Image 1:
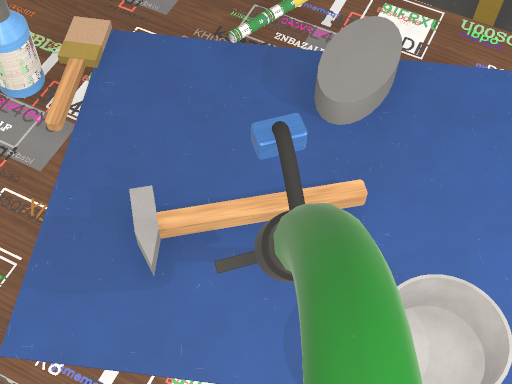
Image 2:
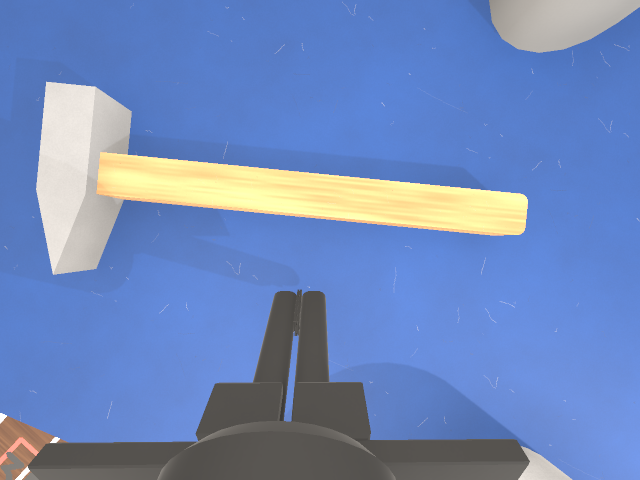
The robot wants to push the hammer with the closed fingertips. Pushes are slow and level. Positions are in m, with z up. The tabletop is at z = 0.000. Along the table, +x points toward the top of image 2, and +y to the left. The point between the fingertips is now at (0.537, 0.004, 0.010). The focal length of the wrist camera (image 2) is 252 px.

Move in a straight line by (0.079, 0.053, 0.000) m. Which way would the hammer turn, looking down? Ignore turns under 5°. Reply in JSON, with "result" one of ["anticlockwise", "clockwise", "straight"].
{"result": "anticlockwise"}
